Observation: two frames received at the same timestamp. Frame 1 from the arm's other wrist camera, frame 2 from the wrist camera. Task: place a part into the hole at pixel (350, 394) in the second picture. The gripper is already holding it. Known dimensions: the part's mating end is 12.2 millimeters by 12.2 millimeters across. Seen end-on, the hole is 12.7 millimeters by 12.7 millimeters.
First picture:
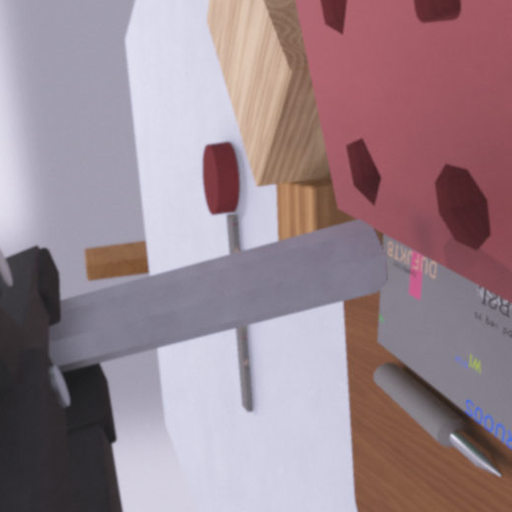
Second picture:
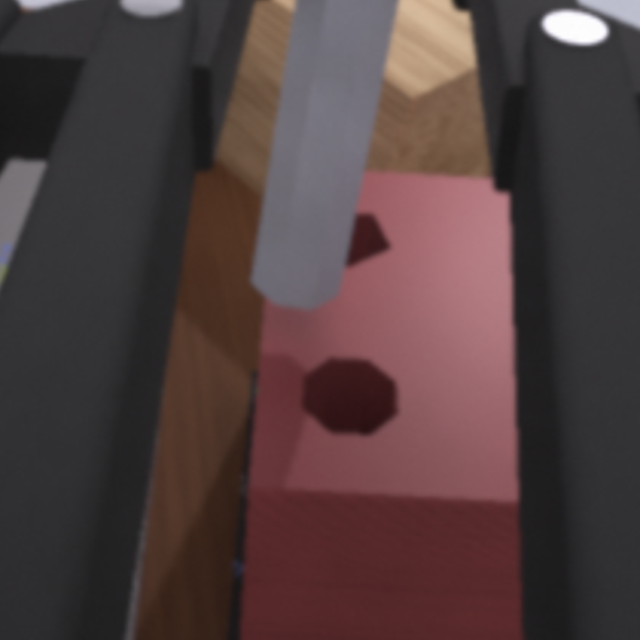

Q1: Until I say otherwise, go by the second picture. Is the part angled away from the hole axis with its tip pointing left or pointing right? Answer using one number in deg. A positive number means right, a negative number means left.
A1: -5

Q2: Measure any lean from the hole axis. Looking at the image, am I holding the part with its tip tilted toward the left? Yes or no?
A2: Yes

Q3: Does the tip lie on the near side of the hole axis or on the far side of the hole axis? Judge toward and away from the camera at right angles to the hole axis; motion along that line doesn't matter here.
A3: far side

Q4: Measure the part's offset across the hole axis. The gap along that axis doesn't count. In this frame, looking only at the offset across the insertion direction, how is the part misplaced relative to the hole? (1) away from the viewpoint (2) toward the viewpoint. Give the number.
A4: 1

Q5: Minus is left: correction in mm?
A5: 8.8 mm

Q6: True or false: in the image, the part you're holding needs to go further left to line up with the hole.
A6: False

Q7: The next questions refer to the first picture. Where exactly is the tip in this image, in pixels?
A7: (370, 255)

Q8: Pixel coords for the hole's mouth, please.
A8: (461, 207)

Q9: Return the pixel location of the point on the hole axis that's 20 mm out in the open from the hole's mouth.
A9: (325, 253)

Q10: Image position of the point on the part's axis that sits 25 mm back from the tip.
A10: (226, 293)

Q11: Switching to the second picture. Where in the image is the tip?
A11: (296, 277)

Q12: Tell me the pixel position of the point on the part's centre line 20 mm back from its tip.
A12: (317, 160)

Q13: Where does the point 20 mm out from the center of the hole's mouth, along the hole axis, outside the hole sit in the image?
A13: (362, 279)

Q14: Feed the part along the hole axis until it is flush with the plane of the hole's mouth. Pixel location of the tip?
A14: (292, 328)

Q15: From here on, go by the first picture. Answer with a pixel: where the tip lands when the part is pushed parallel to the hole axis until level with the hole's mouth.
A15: (426, 236)

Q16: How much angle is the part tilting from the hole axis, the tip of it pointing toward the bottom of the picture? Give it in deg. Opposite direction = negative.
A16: 4

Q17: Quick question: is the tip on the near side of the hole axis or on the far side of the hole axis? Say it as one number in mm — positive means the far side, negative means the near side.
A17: 13.7
